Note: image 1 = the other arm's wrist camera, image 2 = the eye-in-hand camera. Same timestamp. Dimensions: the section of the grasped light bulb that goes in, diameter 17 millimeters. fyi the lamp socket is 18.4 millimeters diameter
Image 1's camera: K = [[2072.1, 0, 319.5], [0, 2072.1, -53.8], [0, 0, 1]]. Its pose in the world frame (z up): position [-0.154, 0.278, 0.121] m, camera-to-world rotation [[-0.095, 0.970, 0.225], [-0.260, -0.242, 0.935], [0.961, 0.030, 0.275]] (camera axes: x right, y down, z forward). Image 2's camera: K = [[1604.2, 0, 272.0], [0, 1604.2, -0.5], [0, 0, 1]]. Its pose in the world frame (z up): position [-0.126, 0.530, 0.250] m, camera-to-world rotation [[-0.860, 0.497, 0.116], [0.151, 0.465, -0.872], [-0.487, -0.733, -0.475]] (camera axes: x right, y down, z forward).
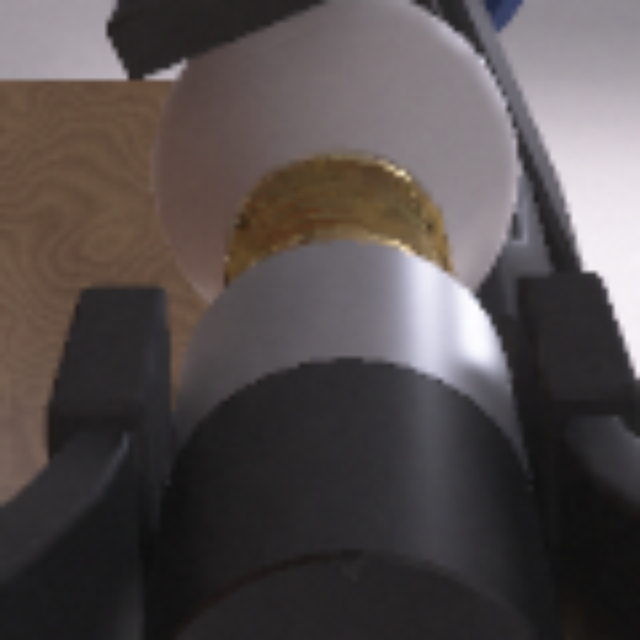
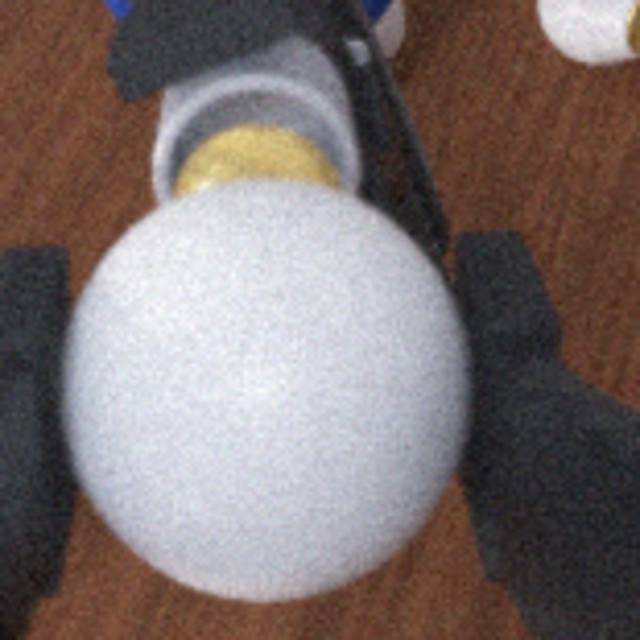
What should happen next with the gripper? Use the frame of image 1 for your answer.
It's lined up and straight, so guide it straight in.
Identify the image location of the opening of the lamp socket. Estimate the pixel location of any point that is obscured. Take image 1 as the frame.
(343, 393)
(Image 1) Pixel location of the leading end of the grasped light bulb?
(341, 348)
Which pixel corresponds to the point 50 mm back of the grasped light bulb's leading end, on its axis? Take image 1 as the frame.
(333, 117)
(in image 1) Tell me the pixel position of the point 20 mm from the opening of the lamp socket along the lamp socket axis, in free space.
(340, 275)
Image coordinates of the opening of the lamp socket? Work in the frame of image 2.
(257, 174)
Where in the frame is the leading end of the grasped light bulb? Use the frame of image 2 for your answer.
(258, 202)
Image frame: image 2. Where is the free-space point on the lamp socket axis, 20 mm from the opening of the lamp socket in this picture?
(259, 255)
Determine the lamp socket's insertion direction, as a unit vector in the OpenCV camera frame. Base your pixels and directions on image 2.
[-0.02, -0.26, 0.97]
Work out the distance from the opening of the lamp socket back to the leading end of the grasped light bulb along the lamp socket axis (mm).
7.0 mm
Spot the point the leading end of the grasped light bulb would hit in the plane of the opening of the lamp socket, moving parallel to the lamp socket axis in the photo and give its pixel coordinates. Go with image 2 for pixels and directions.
(257, 175)
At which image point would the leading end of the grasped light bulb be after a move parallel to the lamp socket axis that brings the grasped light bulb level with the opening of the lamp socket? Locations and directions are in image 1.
(342, 393)
